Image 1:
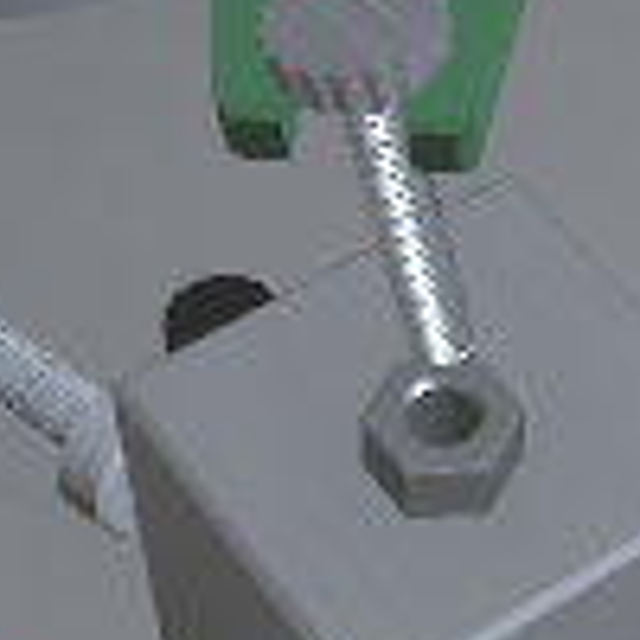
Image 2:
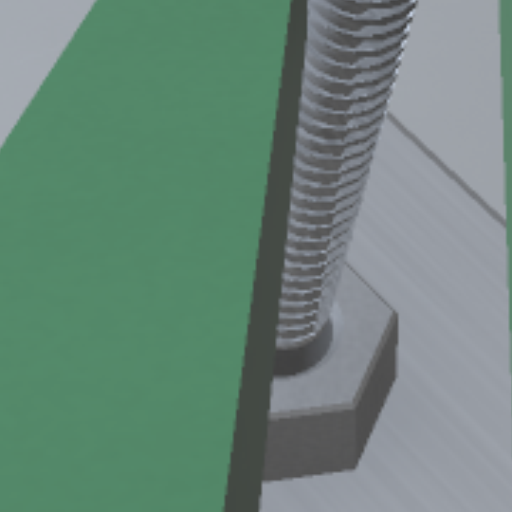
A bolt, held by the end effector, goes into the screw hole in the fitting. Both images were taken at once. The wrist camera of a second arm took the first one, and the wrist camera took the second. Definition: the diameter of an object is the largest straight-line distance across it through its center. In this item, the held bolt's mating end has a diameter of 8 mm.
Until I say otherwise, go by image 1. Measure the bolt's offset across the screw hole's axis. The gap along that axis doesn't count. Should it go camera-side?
Yes.
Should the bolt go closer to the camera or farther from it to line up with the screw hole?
Closer
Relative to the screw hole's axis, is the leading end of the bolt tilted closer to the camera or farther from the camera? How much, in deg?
Closer, 1 deg
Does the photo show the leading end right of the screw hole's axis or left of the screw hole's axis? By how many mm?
Right, 0.2 mm
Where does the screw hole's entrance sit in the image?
(442, 412)
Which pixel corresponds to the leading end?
(442, 342)
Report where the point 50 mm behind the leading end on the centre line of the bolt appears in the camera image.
(356, 33)
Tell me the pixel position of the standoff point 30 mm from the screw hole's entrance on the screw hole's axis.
(439, 245)
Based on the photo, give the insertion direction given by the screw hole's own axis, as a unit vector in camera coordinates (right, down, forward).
[0.03, 0.64, 0.77]
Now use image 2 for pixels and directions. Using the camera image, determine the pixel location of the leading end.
(278, 310)
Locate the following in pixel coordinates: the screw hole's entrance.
(279, 326)
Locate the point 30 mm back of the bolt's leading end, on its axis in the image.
(343, 55)
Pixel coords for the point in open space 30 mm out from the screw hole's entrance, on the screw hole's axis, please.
(272, 82)
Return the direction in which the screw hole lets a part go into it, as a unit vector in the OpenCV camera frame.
[-0.03, 0.69, 0.73]
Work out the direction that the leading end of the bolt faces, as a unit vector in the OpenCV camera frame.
[-0.19, 0.68, 0.71]
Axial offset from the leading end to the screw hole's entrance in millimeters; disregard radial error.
8.0 mm
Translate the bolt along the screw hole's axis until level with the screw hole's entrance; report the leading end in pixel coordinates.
(280, 369)
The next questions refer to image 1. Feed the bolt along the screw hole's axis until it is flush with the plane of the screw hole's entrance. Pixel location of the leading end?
(443, 384)
